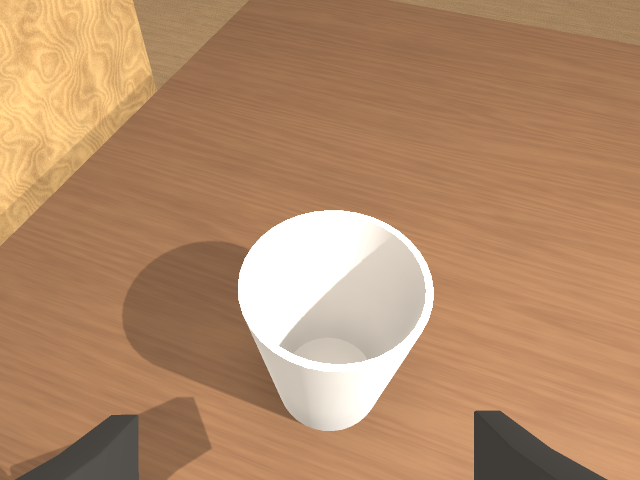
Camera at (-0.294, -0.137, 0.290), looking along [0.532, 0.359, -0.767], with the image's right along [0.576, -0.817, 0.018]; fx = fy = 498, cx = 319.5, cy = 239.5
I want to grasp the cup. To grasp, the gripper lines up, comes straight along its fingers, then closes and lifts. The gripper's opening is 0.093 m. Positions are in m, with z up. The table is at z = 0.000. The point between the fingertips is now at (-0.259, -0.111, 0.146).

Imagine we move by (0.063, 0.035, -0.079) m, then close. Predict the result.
It's held firmly, and lifts cleanly.

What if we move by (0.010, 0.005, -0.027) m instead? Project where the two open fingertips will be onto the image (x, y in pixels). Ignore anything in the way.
(171, 446) and (451, 443)

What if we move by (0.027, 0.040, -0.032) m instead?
(144, 356) and (386, 354)
